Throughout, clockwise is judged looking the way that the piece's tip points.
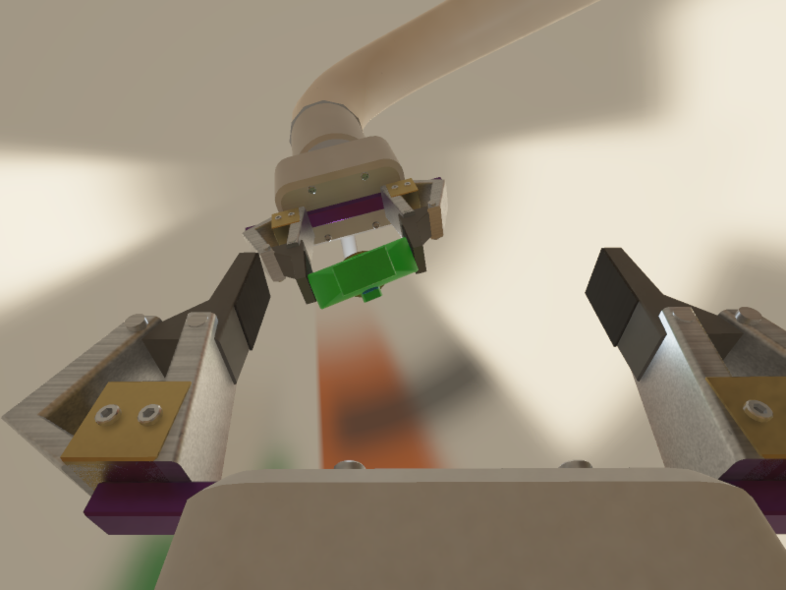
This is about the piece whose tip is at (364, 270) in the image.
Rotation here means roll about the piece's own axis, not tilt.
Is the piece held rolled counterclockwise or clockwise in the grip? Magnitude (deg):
Clockwise, 7°
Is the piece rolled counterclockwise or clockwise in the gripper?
Clockwise
